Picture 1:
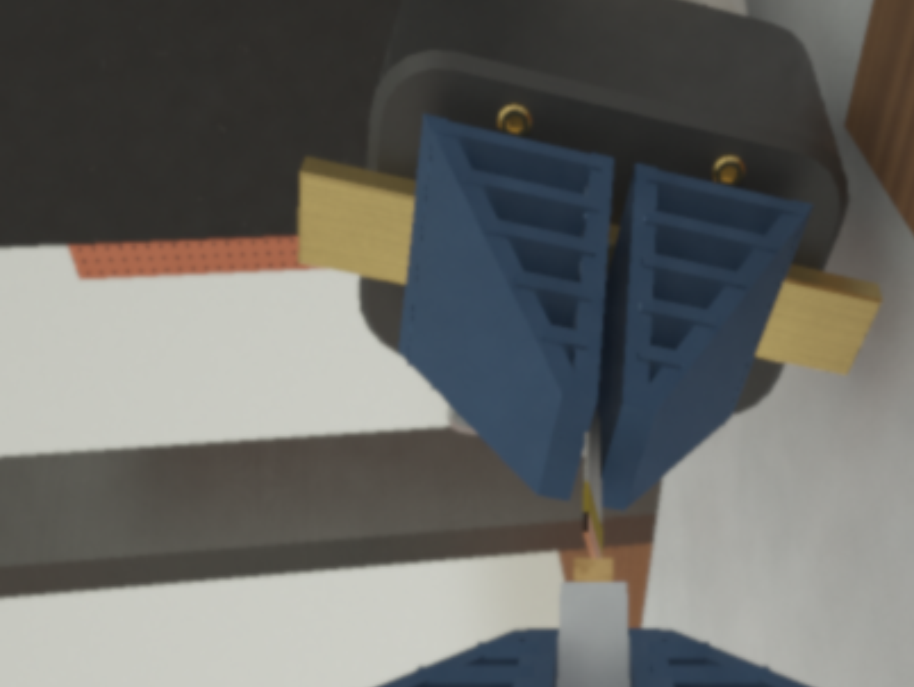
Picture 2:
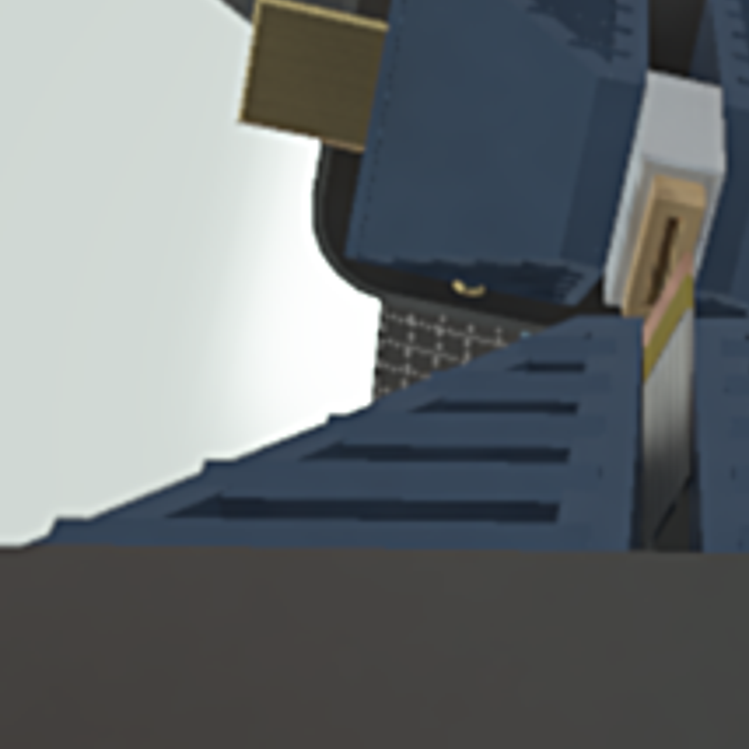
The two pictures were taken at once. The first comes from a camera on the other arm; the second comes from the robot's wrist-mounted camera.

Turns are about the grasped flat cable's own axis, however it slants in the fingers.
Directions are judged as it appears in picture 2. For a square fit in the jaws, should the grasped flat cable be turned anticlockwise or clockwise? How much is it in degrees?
25° anticlockwise
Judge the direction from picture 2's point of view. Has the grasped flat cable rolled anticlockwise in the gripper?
no
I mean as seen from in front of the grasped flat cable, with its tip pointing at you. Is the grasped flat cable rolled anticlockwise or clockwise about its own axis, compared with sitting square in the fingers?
anticlockwise
